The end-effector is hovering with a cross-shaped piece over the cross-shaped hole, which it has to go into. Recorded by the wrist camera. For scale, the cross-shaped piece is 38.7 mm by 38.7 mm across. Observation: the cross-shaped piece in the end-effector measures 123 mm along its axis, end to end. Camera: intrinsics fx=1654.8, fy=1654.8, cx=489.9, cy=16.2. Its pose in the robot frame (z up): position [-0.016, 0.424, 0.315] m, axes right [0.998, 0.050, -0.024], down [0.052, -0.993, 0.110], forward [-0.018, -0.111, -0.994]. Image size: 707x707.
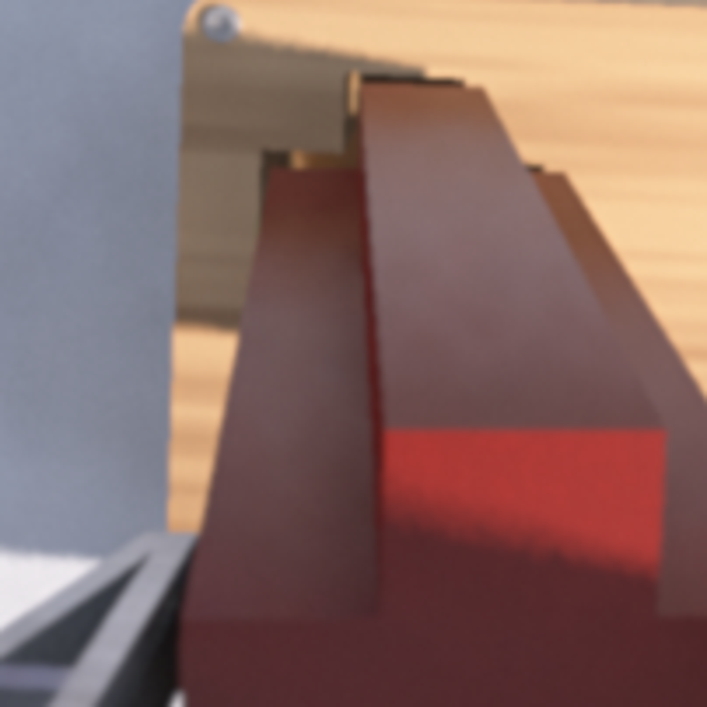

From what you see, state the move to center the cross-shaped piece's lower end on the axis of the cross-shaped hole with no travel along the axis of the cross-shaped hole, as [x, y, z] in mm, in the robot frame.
[-3.0, -0.2, 0.0]
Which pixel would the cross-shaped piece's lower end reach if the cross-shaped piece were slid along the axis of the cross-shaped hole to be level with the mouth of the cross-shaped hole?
(421, 215)
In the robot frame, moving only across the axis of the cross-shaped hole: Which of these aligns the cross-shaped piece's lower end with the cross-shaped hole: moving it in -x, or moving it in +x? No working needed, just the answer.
-x
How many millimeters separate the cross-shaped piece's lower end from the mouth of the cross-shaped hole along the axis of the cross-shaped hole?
Hard to tell when looking along the axis: roughly 0 to 15 mm. A look from the side would settle it.
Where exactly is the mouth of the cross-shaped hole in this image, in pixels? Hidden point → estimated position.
(399, 215)
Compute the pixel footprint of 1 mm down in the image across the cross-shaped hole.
7.1
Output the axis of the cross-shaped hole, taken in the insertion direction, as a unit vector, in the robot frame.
[0.00, 0.00, -1.00]
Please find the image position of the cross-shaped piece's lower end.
(417, 229)
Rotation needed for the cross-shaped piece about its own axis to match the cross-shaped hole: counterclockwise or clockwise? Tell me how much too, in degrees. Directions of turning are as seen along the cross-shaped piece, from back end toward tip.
clockwise, 1°
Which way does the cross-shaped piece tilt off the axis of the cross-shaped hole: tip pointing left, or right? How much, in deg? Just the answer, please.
left, 6°
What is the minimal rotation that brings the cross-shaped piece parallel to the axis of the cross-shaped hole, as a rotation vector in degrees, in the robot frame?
[0, -6, 0]
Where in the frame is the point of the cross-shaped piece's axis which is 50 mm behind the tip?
(439, 349)
